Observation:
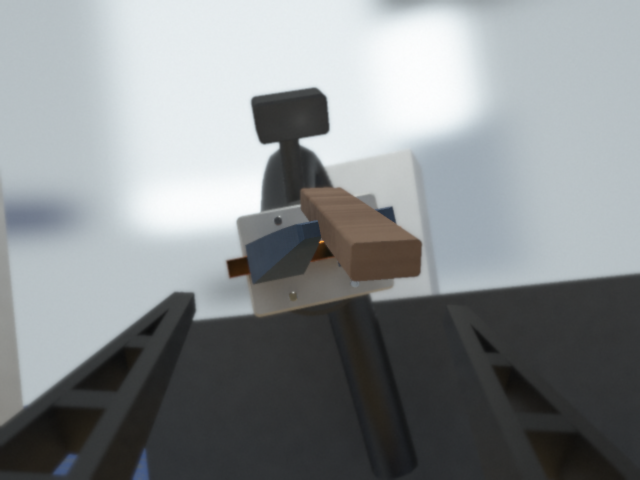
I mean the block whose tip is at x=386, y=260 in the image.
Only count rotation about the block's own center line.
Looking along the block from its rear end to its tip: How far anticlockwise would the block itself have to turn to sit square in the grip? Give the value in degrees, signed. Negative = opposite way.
-8
